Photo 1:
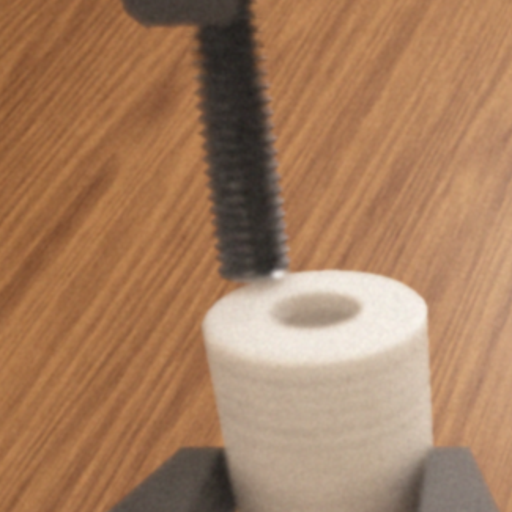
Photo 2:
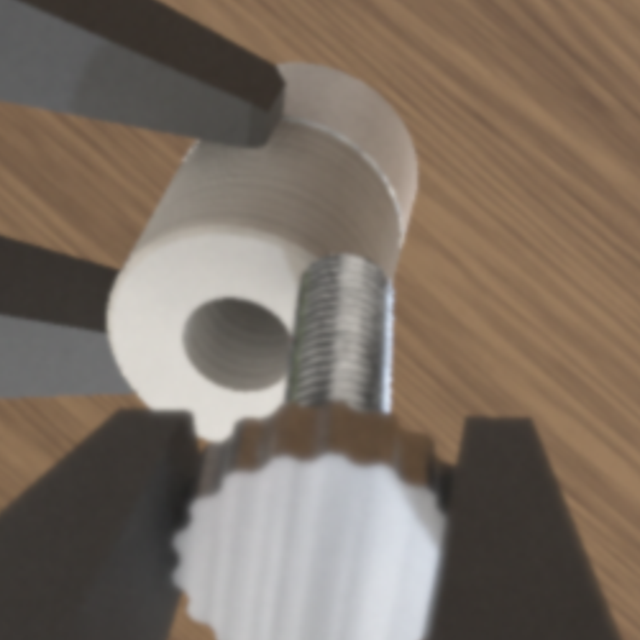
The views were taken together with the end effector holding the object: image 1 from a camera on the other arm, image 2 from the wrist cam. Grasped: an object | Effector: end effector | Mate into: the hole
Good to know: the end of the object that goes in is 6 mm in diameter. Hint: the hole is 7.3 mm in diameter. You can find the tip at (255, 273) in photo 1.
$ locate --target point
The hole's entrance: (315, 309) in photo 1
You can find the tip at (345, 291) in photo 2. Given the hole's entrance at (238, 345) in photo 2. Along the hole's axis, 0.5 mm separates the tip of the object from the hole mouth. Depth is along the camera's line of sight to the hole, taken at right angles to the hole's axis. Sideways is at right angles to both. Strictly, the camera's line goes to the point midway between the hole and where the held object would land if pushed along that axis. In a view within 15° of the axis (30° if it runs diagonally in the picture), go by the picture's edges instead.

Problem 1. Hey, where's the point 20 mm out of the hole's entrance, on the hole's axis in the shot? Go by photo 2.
(160, 542)
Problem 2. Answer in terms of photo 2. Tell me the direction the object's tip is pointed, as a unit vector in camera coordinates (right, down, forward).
[-0.10, -0.61, 0.79]
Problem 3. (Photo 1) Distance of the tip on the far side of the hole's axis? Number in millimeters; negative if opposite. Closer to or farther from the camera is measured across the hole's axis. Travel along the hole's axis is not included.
7.5
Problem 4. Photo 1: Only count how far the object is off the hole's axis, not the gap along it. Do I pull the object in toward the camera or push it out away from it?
Pull it in toward the camera, 7.5 mm.
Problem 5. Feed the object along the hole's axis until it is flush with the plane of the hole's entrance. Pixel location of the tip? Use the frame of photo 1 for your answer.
(256, 279)
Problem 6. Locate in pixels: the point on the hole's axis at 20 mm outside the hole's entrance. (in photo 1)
(282, 25)
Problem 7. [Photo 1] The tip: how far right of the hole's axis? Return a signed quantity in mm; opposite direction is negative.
-4.3
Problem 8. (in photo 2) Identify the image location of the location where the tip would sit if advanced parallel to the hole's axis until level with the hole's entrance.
(346, 287)
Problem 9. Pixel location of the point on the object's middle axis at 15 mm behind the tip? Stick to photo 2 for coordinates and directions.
(334, 433)
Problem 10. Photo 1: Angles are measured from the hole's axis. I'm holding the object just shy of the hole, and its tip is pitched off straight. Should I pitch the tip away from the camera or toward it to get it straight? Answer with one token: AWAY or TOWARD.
AWAY
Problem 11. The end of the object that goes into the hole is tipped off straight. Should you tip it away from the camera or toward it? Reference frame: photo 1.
away
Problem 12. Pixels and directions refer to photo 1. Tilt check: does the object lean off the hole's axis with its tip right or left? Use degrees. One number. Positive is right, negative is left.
-1
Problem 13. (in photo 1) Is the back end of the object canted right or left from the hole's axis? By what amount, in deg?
1° right
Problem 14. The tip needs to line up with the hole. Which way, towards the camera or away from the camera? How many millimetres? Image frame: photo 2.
7.0 mm away
